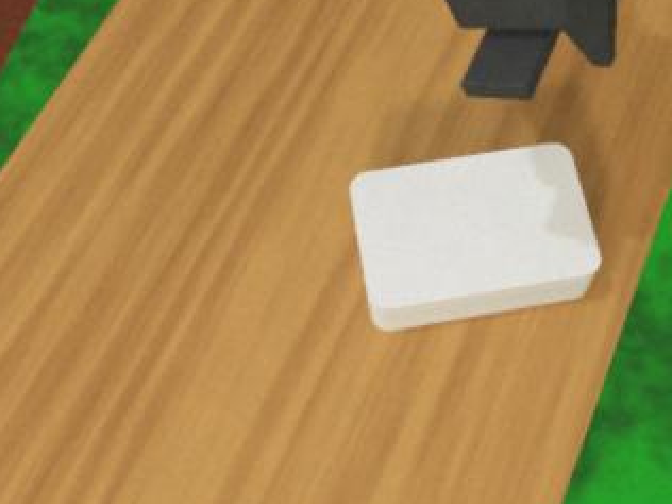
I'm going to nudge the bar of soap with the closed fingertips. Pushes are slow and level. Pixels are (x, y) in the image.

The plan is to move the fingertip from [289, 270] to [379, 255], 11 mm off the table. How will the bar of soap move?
It slides along with almost no turn.
